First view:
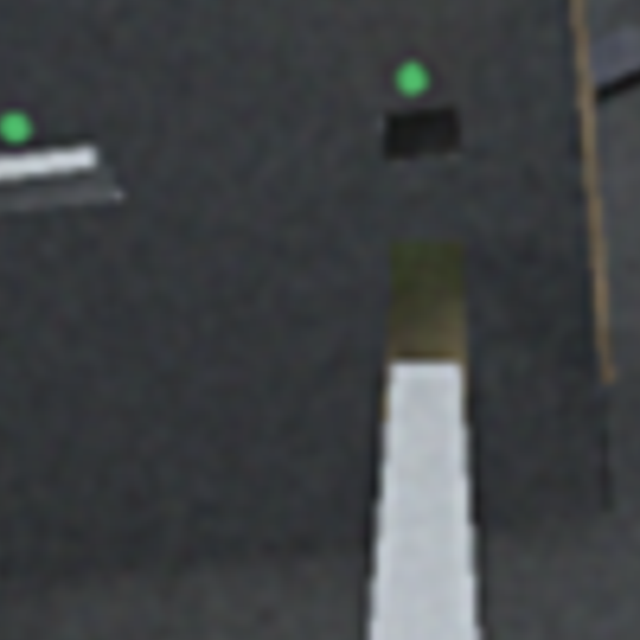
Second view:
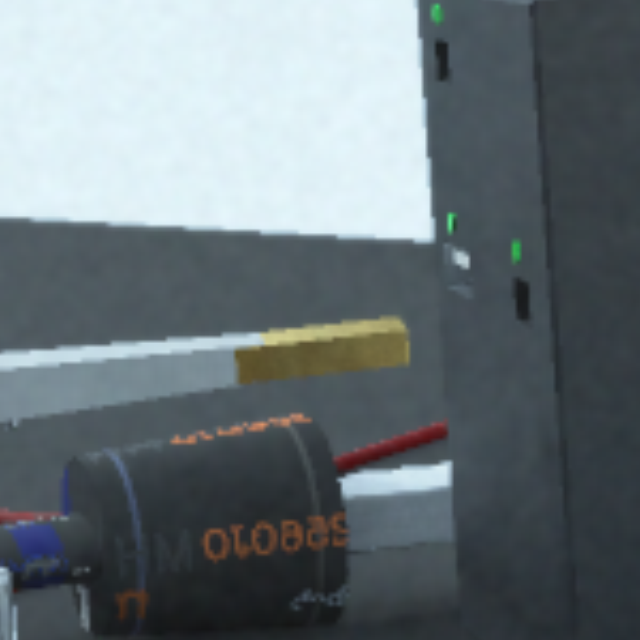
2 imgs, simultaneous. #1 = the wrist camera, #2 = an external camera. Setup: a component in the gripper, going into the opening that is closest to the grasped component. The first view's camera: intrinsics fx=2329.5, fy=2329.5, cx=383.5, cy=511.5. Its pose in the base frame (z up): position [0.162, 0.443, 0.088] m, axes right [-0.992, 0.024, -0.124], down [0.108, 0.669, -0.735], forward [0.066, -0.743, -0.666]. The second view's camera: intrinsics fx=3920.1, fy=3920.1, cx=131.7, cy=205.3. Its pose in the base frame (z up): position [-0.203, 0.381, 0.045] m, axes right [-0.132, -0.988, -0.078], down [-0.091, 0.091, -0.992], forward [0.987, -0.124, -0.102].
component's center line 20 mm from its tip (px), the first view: [425, 447]
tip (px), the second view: [404, 340]
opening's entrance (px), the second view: [522, 302]

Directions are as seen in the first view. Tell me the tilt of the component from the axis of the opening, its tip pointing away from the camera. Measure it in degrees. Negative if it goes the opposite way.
-2

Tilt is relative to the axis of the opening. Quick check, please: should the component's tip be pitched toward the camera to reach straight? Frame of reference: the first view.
No
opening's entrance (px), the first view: [419, 134]
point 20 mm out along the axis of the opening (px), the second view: [320, 321]
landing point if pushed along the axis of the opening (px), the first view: [420, 165]
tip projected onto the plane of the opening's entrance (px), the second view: [523, 328]
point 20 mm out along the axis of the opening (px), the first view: [430, 296]

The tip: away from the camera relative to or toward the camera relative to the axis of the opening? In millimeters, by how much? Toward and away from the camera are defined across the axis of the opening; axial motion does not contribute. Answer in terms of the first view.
3 mm away

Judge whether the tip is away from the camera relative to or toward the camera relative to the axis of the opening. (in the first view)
away

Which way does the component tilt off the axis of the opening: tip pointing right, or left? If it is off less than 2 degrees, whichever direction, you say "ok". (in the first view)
right
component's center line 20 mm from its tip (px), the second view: [200, 364]
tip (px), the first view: [427, 258]
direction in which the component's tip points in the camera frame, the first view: [0.02, -0.69, 0.72]

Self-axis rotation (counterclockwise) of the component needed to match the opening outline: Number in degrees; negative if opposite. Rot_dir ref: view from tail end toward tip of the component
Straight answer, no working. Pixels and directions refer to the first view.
7

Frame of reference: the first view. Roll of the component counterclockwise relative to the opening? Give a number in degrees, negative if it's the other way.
-7
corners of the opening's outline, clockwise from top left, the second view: [513, 277], [527, 284], [530, 327], [516, 319]
